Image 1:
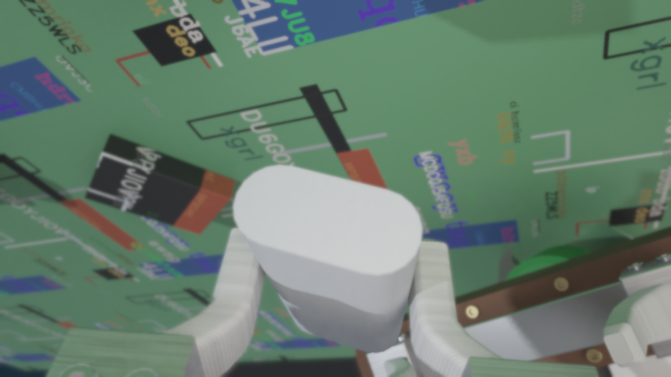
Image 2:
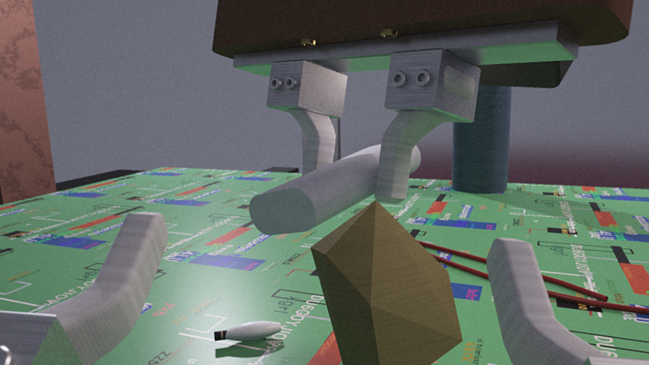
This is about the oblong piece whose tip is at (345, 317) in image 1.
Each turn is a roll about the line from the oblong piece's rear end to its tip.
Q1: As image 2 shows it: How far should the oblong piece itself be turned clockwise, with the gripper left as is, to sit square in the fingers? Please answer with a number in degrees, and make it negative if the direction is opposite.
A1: +14
